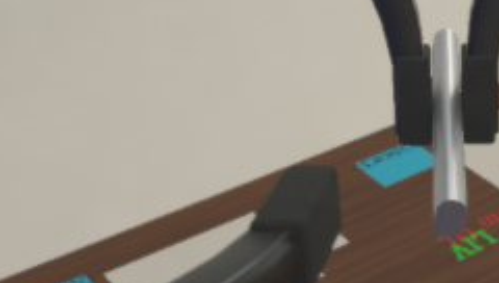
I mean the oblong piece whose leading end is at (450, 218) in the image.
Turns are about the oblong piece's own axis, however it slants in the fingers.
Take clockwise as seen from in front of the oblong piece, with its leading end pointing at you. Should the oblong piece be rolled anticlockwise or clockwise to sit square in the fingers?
Anticlockwise
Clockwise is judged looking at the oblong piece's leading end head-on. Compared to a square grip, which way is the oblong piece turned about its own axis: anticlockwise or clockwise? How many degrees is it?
Clockwise, 10°
